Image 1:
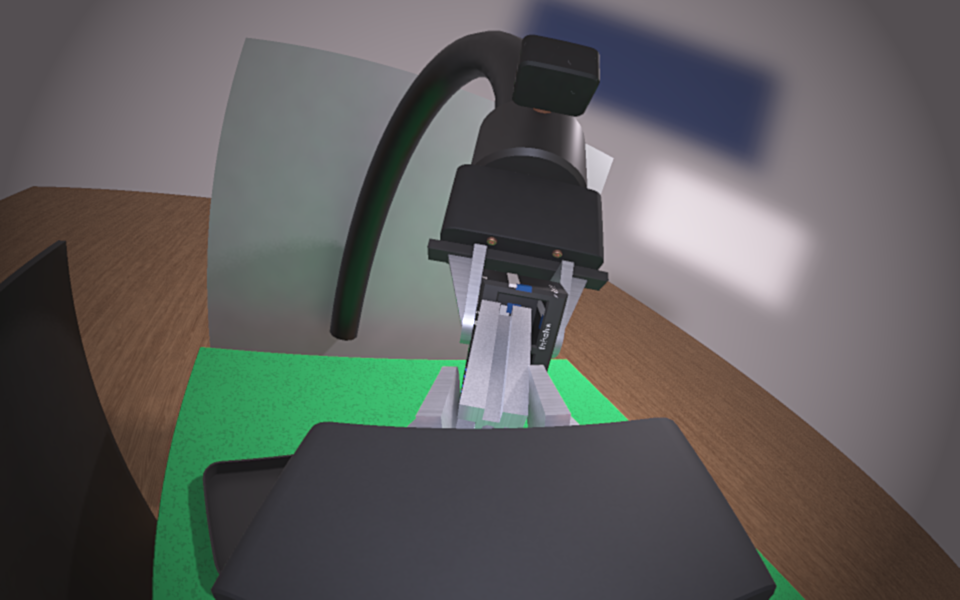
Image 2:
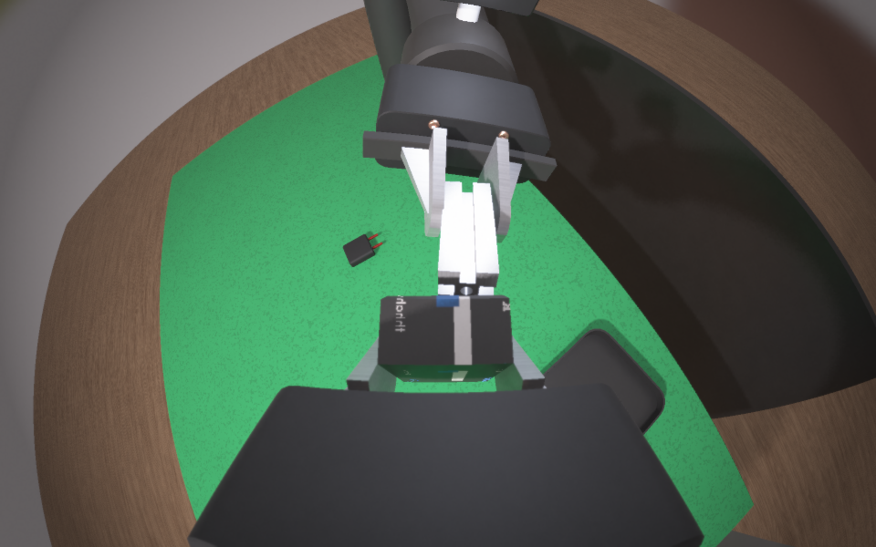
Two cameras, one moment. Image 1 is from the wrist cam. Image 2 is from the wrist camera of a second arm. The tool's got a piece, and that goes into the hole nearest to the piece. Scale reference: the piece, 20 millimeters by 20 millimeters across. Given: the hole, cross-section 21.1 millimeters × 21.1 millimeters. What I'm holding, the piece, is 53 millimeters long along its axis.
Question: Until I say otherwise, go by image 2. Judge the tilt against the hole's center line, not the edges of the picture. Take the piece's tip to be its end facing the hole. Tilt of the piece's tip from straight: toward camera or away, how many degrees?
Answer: Toward, 18°
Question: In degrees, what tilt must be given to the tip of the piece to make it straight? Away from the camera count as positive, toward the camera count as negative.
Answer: +18°
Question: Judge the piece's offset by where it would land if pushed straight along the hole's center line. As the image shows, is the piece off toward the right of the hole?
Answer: Yes
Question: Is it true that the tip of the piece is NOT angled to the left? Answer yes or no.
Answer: no
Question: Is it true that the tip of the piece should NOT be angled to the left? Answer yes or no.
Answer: yes
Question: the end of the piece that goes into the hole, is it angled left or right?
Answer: left
